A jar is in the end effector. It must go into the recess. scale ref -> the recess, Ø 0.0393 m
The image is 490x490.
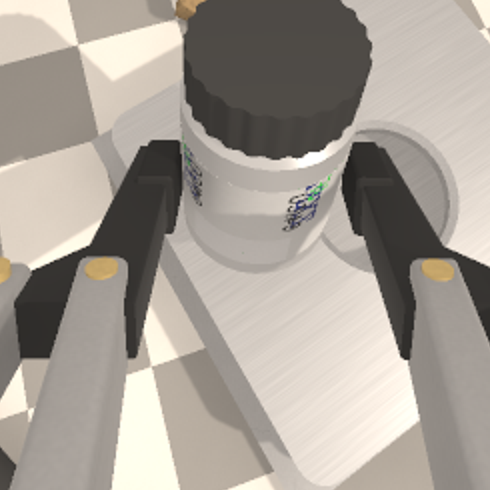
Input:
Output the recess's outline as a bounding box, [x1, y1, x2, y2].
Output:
[312, 127, 451, 267]
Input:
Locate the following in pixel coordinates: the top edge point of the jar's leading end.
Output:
x=254, y=154
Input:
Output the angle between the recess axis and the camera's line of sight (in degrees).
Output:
17 degrees
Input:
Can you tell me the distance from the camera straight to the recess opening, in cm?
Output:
18.4 cm
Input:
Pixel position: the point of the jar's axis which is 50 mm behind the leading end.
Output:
x=273, y=78
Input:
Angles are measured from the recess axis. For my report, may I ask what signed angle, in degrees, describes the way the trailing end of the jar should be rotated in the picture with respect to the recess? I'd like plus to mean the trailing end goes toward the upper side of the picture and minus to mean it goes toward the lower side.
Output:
-18°
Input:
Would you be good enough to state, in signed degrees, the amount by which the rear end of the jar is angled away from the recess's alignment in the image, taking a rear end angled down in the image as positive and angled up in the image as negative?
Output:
-18°
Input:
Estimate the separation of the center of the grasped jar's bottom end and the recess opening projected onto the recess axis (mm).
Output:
19.5 mm
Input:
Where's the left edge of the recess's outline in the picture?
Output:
x=312, y=193
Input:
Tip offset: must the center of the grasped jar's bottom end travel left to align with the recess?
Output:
no
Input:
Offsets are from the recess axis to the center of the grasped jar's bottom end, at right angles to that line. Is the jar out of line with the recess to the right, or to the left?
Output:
left
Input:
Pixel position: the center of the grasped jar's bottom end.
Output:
x=255, y=207
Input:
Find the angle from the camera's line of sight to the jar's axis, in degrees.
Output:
28 degrees
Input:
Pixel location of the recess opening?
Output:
x=382, y=194
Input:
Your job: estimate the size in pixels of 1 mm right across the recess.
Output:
3.5
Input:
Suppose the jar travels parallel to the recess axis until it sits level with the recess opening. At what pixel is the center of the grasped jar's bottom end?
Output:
x=252, y=220
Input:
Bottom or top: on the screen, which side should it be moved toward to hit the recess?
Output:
top
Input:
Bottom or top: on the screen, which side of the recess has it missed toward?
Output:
bottom
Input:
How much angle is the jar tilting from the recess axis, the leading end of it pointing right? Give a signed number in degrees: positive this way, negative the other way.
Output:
-2
